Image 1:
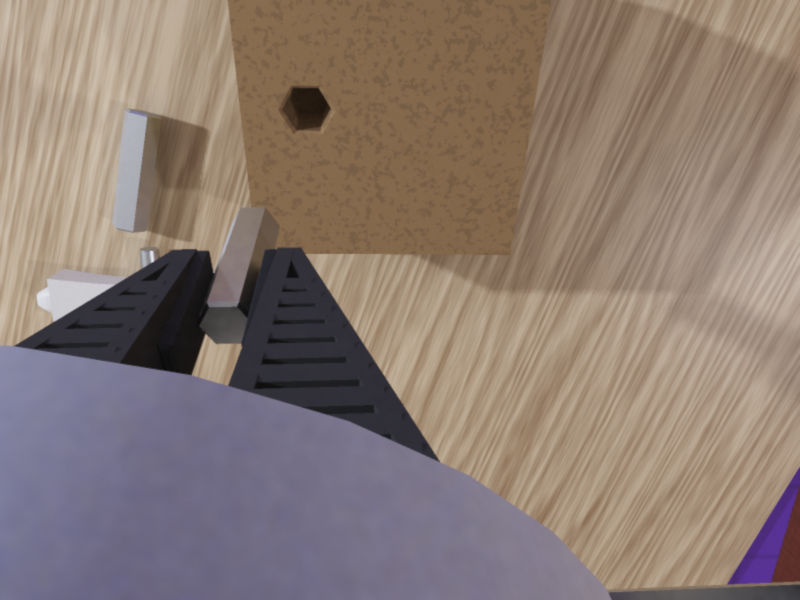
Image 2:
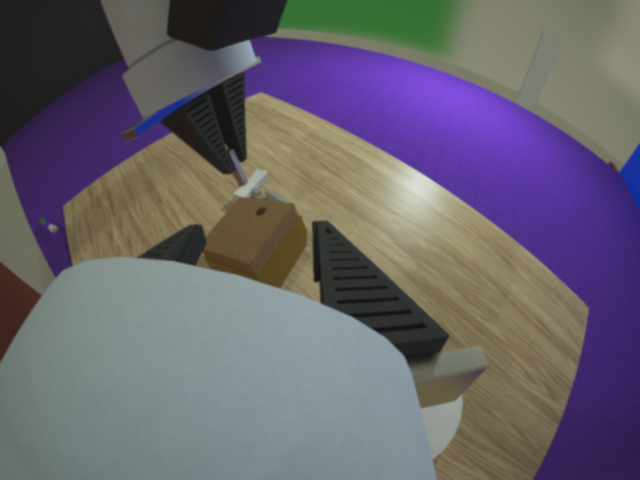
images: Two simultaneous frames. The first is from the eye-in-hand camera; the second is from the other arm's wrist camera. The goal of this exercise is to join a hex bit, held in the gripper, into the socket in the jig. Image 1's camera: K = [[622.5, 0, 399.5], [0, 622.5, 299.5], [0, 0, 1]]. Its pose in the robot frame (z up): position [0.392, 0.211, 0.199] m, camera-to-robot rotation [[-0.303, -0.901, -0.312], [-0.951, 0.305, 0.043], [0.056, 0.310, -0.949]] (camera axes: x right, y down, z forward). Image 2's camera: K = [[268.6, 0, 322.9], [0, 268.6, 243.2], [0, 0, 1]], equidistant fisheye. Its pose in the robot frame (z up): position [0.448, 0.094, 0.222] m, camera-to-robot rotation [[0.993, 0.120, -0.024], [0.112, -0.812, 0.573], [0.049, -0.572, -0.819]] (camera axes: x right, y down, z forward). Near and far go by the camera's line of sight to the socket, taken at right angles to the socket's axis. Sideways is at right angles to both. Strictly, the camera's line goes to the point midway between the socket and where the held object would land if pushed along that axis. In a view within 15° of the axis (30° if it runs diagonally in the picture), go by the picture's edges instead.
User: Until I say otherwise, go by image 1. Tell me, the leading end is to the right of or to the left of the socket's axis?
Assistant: left

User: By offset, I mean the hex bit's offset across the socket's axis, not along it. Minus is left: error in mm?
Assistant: -3.8 mm

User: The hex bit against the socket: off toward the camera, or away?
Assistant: away

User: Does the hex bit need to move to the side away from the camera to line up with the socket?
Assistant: No

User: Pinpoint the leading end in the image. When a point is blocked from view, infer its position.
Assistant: (255, 224)

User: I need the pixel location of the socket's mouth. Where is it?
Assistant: (306, 110)

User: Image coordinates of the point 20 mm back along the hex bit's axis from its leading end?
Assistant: (238, 285)

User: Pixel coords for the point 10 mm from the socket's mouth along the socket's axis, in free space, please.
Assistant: (302, 129)

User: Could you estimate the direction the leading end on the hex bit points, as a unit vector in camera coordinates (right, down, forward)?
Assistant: [-0.05, -0.58, 0.81]

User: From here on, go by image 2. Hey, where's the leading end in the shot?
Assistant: (243, 183)

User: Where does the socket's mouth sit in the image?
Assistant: (260, 211)

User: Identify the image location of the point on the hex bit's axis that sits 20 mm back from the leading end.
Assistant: (232, 162)

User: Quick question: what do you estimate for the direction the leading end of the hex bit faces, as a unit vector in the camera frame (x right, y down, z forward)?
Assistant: [0.22, 0.66, 0.72]

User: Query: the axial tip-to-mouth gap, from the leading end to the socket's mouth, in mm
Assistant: 18.4

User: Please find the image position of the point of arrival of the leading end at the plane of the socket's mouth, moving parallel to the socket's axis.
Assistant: (252, 201)

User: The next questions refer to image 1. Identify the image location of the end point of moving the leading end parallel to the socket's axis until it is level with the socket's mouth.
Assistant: (268, 182)
